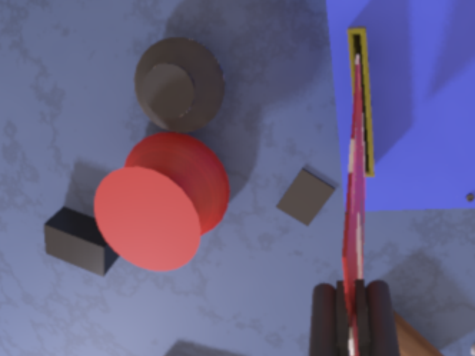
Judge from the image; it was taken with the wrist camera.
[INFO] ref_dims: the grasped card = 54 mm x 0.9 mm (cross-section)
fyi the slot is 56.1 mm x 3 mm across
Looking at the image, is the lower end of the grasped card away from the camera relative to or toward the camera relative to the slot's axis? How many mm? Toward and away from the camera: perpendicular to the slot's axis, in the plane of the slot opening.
3.3 mm away
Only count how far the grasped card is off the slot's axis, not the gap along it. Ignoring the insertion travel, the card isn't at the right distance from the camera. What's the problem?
It's too far from the camera.
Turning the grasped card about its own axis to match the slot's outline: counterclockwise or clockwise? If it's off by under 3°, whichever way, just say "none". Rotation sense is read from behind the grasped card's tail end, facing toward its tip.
none
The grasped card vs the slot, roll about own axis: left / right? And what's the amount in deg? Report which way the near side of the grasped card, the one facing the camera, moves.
1° right
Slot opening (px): x=362, y=106
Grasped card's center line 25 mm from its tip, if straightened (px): x=360, y=148
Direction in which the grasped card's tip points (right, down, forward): [0.10, -0.71, 0.70]
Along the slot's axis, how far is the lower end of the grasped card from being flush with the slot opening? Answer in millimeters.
Unclear from nearly end-on: probably 5 to 23 mm. A side view would help.
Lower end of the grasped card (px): x=361, y=124
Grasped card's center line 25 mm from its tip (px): x=360, y=166
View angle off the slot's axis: 15°
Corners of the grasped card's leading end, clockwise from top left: x=356, y=58, x=359, y=58, x=365, y=180, x=363, y=180
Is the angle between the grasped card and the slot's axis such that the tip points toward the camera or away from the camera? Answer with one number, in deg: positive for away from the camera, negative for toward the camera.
-14
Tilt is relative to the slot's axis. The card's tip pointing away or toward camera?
toward
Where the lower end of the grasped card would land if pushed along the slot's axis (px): x=362, y=114
